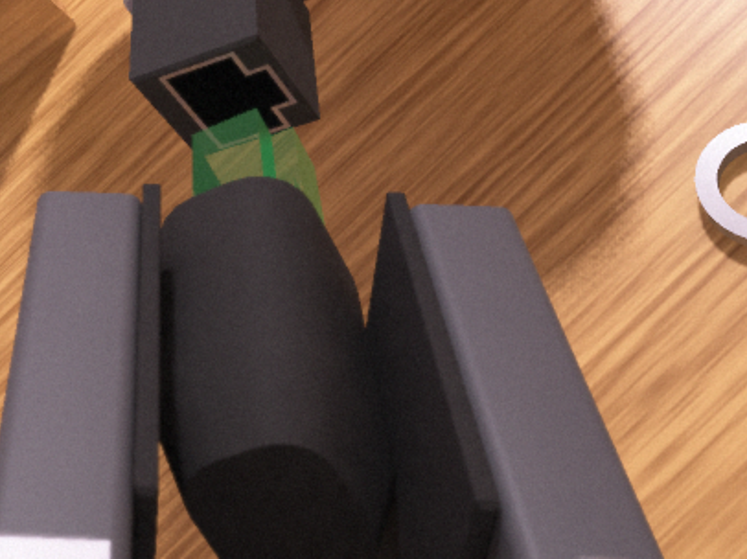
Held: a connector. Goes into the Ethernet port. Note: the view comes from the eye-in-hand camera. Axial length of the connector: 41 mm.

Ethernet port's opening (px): (226, 102)
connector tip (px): (250, 167)
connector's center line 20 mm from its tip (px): (262, 306)
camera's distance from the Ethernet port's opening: 11.7 cm
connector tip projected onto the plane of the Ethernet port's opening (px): (246, 91)
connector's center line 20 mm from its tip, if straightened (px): (259, 362)

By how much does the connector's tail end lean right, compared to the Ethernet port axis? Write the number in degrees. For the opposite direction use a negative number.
1

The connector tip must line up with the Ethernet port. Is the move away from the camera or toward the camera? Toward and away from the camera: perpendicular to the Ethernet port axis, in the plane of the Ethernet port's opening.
away

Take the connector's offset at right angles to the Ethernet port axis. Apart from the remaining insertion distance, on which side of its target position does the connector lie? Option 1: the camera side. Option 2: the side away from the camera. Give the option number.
1

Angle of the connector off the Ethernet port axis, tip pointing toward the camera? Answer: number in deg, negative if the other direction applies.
-21

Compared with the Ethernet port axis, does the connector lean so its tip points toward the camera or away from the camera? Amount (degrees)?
away, 21°

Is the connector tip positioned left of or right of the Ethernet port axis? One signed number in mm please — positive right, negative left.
2.1
